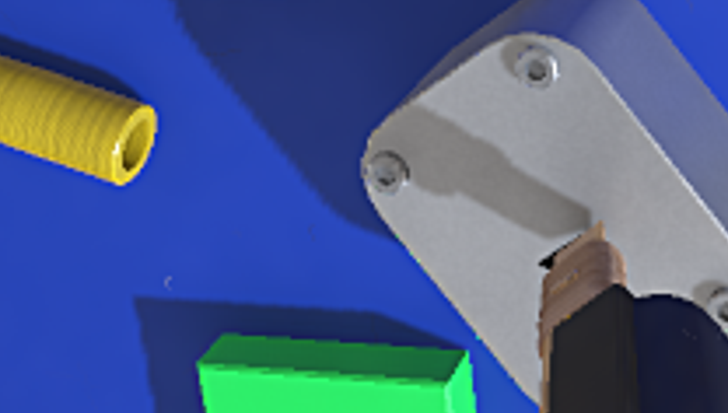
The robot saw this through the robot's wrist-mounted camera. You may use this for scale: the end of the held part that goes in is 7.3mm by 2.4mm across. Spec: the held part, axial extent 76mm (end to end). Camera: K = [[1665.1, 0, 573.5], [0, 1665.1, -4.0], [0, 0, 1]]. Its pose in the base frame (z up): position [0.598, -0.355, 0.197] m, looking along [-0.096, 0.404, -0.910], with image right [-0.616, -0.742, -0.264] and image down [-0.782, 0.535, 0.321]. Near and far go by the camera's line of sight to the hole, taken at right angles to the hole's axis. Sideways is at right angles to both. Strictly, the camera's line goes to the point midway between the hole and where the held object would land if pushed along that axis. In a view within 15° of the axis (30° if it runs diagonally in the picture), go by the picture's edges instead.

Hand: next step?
Tilt the held part's rear end 9.9° left and 13.0° farther from the camera, pivoting on its tip. Move the held part 1.1 mm left and 4.0 mm farther from the camera. Then push it straight in.
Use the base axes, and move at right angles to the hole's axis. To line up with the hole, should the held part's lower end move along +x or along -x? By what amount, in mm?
-x, 0.6 mm
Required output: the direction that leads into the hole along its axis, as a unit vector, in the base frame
[0.00, 0.00, -1.00]
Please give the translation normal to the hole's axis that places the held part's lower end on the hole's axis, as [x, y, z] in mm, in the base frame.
[-0.6, 4.1, 0.0]
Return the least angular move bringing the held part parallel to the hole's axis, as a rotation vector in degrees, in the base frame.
[-16, 4, 0]
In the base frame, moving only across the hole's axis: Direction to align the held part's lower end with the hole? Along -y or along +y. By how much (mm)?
+y, 4.1 mm
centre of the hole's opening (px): [566, 256]
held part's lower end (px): [584, 244]
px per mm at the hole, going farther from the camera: 7.1
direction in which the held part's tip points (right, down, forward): [0.01, -0.21, 0.98]
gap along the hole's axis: 2.0 mm
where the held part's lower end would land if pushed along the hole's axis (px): [588, 236]
